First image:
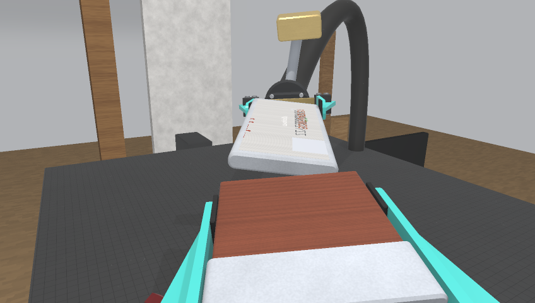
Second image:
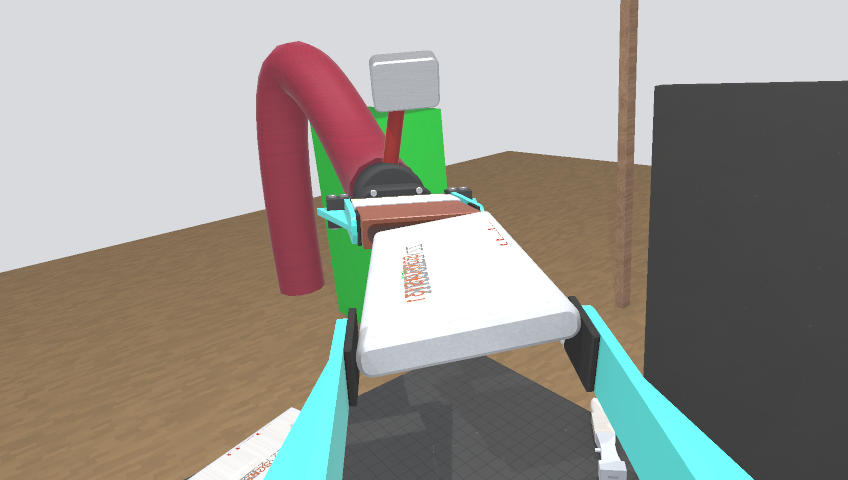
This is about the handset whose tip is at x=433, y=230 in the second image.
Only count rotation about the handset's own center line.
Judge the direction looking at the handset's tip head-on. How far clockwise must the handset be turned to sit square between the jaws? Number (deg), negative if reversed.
-9

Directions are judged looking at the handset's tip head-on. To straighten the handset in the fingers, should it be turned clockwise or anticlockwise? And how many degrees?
anticlockwise, 9°
